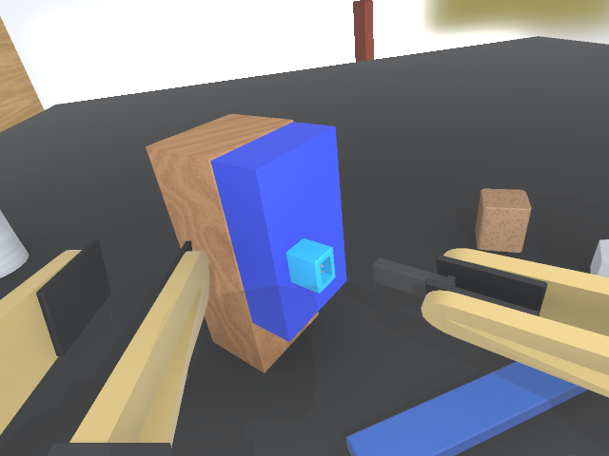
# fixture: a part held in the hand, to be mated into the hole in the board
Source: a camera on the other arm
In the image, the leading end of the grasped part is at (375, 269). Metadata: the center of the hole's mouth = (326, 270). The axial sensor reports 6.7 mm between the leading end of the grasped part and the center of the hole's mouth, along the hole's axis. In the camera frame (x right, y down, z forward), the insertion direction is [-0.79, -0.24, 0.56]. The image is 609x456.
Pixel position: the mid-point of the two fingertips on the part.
(433, 285)
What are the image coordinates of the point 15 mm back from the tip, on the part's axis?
(415, 281)
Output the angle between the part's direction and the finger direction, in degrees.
0°
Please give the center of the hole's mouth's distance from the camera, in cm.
12.4 cm
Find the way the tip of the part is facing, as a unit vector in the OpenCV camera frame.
[-0.81, -0.22, 0.55]
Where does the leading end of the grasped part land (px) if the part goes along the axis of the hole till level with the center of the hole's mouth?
(359, 264)
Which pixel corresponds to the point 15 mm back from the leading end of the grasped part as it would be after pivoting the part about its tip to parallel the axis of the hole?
(415, 282)
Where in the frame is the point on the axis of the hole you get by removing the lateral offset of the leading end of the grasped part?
(343, 276)
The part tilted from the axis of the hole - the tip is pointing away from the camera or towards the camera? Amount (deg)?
Towards, 1°
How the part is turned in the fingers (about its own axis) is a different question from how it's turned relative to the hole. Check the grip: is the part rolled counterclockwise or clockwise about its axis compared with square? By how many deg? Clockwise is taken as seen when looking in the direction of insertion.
Clockwise, 22°
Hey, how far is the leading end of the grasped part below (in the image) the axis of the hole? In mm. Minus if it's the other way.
-6.0
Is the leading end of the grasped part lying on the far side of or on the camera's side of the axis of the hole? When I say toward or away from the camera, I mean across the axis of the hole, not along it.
Far side
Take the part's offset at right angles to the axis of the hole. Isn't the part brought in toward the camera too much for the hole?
No
